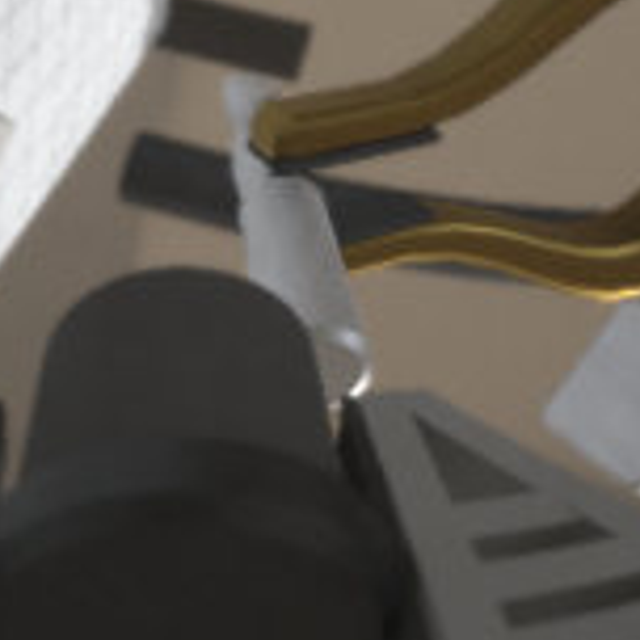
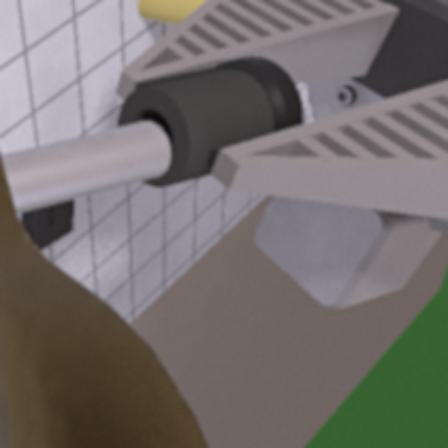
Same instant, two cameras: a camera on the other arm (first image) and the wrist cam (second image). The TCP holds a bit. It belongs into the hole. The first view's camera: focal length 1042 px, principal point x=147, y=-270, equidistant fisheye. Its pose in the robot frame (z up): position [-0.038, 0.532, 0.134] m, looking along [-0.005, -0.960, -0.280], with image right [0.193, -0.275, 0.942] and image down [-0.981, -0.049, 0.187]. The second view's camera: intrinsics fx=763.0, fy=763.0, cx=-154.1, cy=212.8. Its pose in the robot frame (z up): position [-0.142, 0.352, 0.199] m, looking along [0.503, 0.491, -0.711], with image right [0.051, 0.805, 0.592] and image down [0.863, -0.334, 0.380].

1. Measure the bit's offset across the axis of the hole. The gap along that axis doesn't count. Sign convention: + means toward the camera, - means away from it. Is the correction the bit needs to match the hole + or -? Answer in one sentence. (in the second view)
The correction is -.

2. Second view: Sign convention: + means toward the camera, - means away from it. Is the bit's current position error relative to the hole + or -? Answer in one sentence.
The error is +.

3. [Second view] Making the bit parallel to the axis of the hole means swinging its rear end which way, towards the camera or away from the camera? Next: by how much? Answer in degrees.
0.0°

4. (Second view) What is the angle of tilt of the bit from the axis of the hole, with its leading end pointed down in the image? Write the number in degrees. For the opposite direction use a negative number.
0.0

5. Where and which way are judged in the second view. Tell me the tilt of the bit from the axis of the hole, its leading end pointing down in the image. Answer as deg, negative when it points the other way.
0.0
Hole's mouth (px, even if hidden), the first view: x=179, y=378
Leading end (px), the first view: x=318, y=375
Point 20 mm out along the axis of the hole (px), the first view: x=179, y=247
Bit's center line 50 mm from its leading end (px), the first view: x=268, y=148
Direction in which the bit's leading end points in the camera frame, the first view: [-0.02, 0.00, -1.00]
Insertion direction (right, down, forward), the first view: [-0.02, 0.00, -1.00]
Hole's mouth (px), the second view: x=151, y=137
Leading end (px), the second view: x=154, y=148
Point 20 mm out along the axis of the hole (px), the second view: x=59, y=160
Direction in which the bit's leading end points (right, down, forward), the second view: [0.93, -0.23, 0.29]
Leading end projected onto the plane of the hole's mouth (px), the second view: x=209, y=134
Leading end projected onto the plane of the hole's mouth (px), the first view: x=336, y=458

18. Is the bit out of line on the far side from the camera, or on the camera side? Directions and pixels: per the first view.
On the far side from the camera, 9.5 mm.

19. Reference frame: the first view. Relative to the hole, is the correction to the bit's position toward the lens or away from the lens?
Toward the lens
